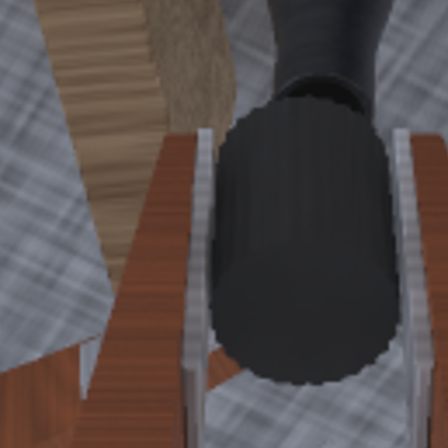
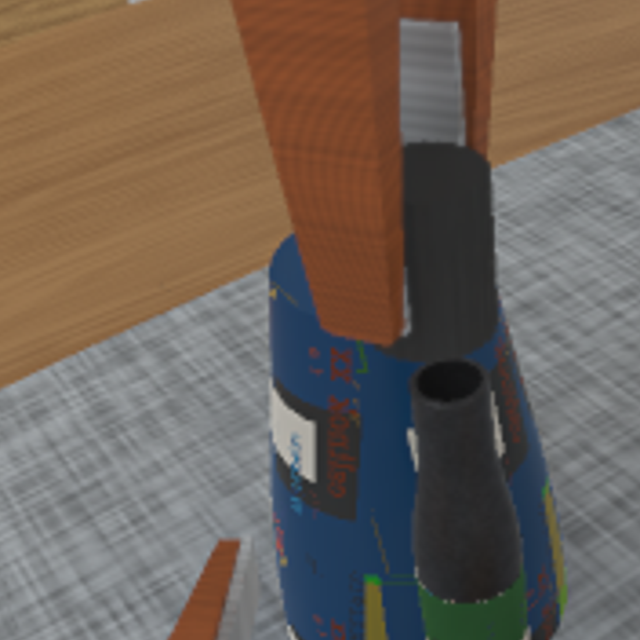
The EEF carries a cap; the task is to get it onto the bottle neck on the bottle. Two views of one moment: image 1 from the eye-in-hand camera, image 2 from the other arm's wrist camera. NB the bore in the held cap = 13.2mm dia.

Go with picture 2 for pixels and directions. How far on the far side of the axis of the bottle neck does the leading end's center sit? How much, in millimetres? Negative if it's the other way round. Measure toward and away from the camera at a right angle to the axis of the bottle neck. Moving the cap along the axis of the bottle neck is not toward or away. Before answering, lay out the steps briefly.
Picture 2: leading end at [432, 325], bottle neck at [449, 380]
Picture 1: leading end at [302, 167], bottle neck at [321, 116]
Let g be the gap along the axis, d the offset away from picture 2's camera, and s the offset to the right in picture 2
s ≈ -1.6 mm
In picture 2 it looks 8.1 mm out along the axis: 0.79 g + 0.61 d = 8.1
In picture 1 it looks 5.7 mm out along the axis: 0.57 g - 0.43 d + 0.7 s = 5.7
Solving: g = 11.1 mm, d = -1.1 mm
=> -1.1
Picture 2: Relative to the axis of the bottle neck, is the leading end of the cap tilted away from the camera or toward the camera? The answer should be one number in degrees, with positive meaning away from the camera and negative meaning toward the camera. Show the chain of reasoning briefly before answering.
If it were straight, the cap would be seen about 55° from end-on
It's seen about 58° from end-on
Its tail end leans 58 - 55 = 3° away from the camera, so its leading end points toward the camera
=> -3
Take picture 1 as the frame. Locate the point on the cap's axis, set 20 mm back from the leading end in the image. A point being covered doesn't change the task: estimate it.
[304, 285]
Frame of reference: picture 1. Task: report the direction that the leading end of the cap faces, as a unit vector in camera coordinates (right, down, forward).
[0.00, -0.50, 0.87]
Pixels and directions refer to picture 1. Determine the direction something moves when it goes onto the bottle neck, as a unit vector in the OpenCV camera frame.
[0.06, -0.50, 0.86]
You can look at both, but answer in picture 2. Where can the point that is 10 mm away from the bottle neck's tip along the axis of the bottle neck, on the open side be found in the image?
[443, 325]
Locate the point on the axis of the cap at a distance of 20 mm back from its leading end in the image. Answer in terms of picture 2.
[421, 200]
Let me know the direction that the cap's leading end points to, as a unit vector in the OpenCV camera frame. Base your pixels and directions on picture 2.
[0.06, 0.80, 0.59]
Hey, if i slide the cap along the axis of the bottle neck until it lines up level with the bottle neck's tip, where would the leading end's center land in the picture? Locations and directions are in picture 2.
[439, 386]
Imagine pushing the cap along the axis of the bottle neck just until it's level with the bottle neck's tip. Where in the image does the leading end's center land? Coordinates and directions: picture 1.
[306, 110]
